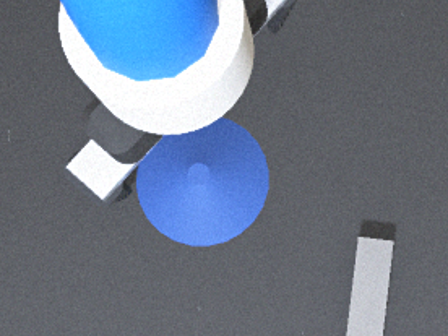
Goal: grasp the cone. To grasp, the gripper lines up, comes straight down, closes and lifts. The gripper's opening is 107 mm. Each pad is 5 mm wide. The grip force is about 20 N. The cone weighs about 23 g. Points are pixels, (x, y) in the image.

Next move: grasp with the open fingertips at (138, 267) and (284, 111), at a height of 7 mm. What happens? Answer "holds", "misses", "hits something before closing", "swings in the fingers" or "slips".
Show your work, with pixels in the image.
Way in: clear.
The fingers overlap it by 11 mm from their tips.
They meet a corner or a slope.
That's too steep for friction to hold.
Answer: slips
